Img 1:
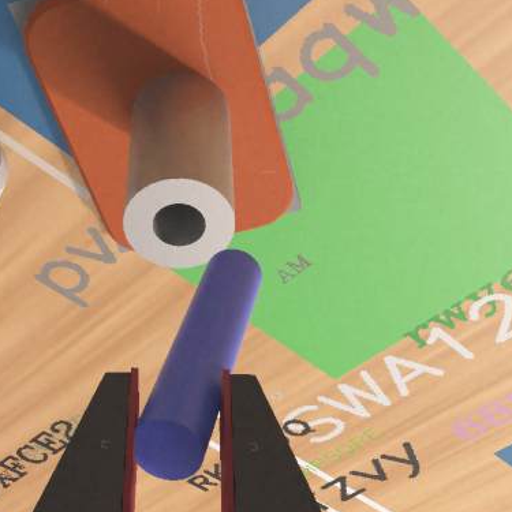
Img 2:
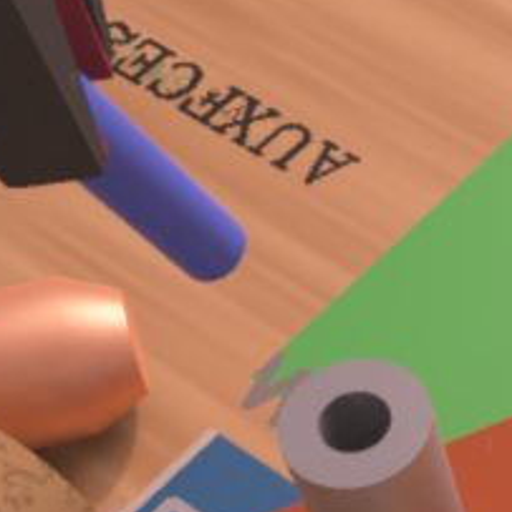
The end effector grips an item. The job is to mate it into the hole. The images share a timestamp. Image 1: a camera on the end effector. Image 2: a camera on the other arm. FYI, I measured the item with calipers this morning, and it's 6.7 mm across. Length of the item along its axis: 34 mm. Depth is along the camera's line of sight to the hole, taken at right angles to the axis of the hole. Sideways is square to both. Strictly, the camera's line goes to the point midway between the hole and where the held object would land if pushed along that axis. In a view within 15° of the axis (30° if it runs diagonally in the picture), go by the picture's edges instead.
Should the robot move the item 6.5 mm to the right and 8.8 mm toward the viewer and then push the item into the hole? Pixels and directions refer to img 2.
Not yet. Tilt the item's back end 15° to the right and 9° away from the viewer, pivoting on its leading end. Then make that move, and push it straight in.
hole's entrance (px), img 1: (179, 225)
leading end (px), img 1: (233, 274)
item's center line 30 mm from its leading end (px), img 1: (176, 424)
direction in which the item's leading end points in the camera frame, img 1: [0.21, -0.52, 0.83]
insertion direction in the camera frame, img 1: [0.01, -0.71, 0.71]
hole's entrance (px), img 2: (354, 421)
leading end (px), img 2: (212, 248)
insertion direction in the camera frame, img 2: [0.10, 0.52, 0.85]
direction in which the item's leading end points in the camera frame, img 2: [0.29, 0.29, 0.91]
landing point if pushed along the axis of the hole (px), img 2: (267, 380)
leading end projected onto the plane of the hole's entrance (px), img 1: (229, 173)
